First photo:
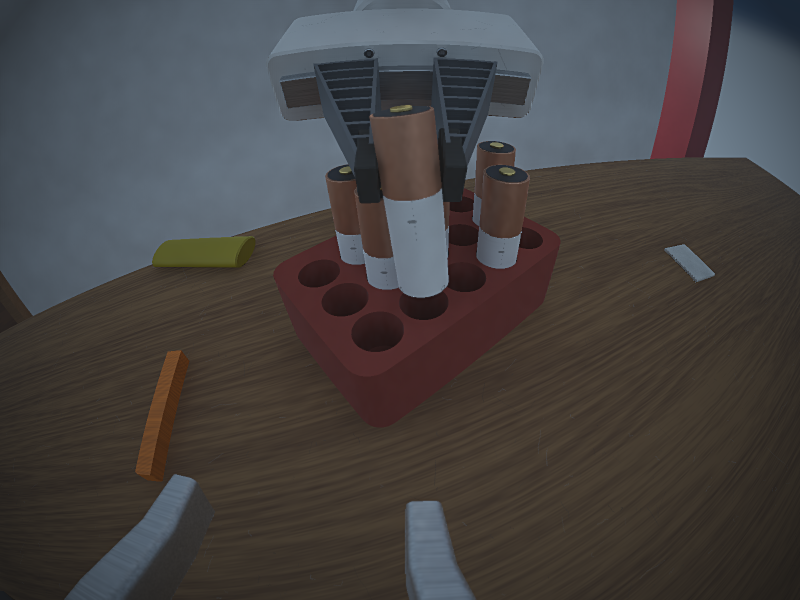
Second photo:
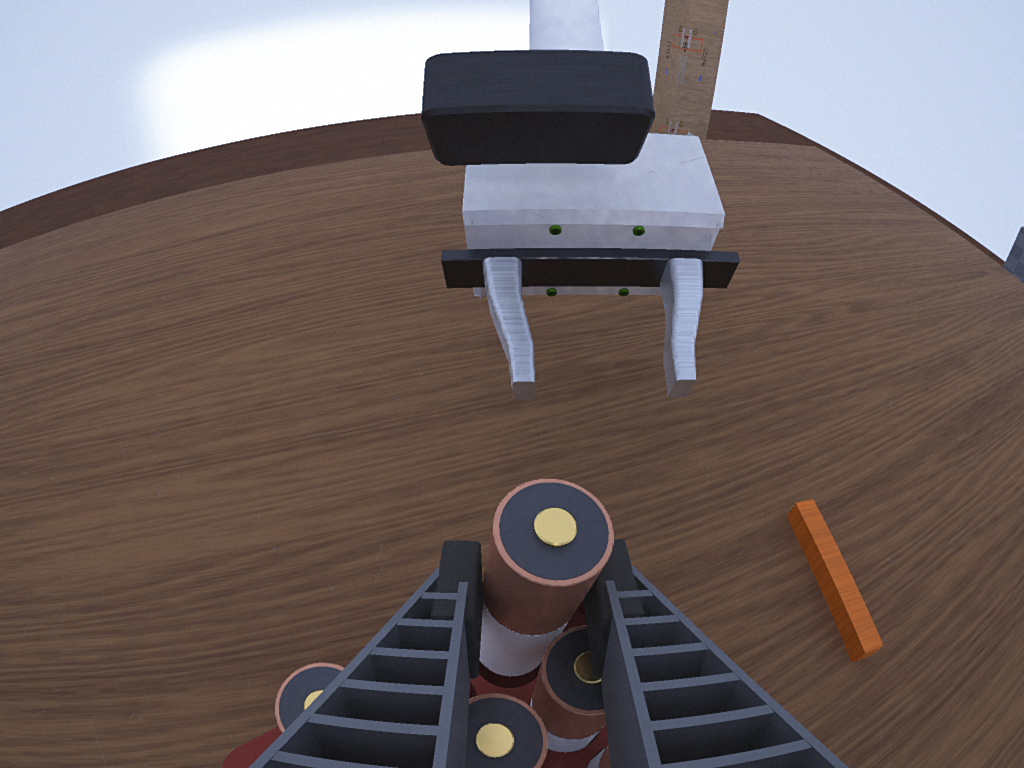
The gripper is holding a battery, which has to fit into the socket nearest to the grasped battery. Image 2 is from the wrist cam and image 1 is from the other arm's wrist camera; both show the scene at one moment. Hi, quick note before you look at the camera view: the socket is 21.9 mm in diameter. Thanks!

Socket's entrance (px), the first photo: (423, 301)
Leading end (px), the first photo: (423, 282)
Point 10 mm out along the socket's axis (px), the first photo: (423, 284)
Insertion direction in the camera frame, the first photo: [0.06, 0.71, 0.70]
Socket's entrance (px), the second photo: (509, 654)
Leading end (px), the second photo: (510, 641)
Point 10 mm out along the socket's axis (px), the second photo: (510, 642)
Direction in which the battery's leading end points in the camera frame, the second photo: [-0.11, 0.68, 0.73]
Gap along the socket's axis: 11.4 mm
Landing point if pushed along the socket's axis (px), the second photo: (509, 654)
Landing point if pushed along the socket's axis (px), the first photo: (423, 301)

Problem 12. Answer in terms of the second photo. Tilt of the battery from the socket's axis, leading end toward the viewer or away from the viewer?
Away

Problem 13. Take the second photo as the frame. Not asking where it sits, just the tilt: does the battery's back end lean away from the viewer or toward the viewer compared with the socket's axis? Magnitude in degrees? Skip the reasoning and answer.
Toward, 5°

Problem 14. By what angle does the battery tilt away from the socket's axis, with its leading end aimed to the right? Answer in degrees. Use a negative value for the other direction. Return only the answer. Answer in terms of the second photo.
-5

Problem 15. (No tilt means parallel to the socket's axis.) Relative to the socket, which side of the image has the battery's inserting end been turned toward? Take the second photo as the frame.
Left

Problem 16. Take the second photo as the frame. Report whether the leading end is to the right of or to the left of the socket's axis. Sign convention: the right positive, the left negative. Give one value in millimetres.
0.0

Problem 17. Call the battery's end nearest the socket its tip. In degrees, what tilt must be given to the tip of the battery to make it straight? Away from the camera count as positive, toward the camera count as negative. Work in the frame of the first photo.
+5°
